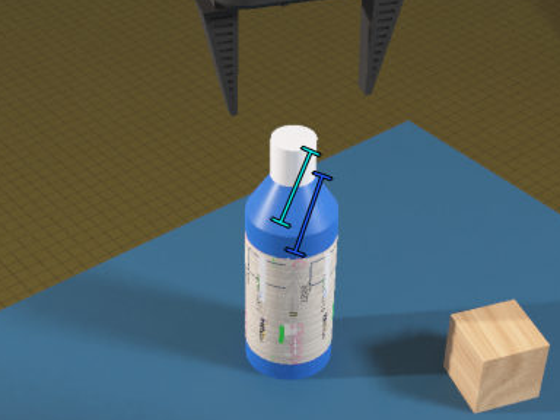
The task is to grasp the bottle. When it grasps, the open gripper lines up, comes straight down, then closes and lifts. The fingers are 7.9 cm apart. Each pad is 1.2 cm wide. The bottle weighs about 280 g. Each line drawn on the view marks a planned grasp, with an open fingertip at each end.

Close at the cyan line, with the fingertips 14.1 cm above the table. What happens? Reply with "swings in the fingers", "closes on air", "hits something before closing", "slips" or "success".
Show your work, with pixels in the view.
Open fingertips: (280, 222) and (310, 151)
Way in: clear.
The fingers overlap it by 3.6 cm from their tips.
Width at the pads: 3.7 cm
Once gripped, the pads press on it about 30° from head-on.
Weight: about 280 g
Center of mass: (290, 269), 0.2 cm horizontally from the middle of where it's gripped
The pads can hold that.
Answer: success
